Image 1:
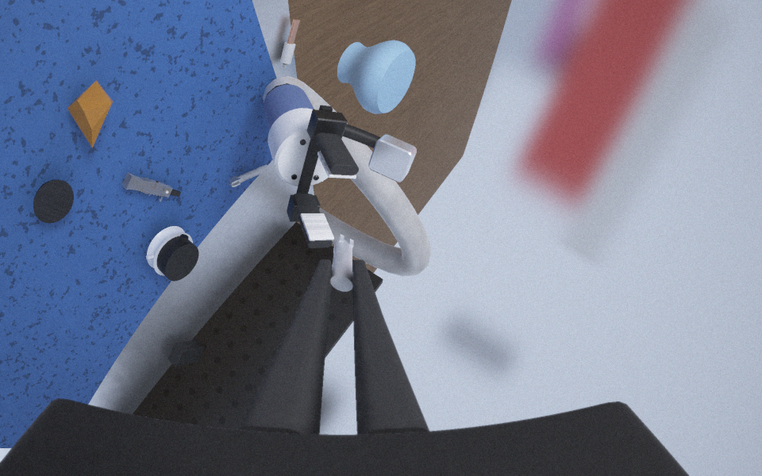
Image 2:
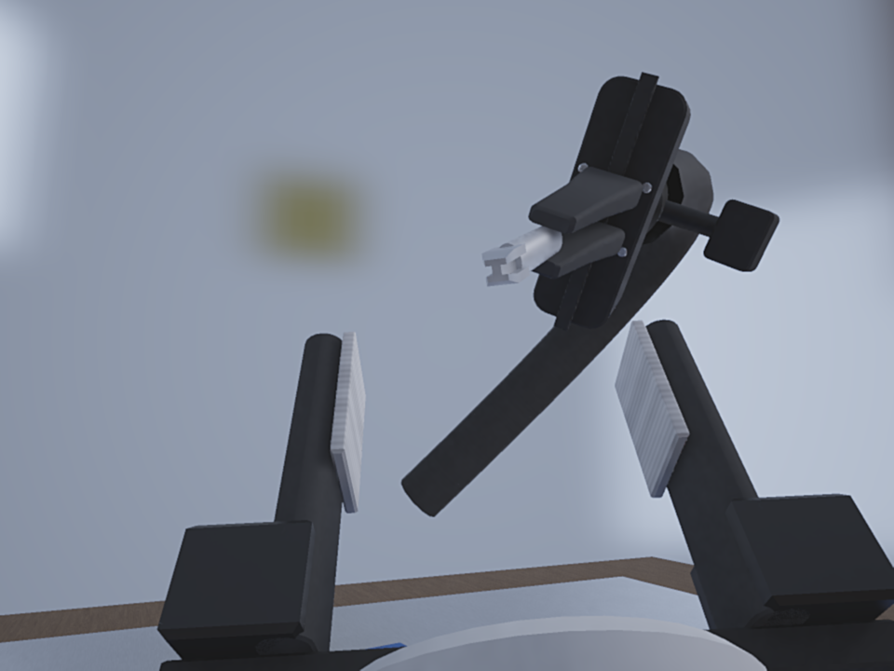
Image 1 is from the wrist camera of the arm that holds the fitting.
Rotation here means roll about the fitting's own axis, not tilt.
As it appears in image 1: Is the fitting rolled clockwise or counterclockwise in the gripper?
Clockwise
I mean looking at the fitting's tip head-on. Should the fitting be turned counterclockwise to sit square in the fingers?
No
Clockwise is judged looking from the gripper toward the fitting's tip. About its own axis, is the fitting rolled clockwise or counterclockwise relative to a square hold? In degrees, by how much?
Clockwise, 26°
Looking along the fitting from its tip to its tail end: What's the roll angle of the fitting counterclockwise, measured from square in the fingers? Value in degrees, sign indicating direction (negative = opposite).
26
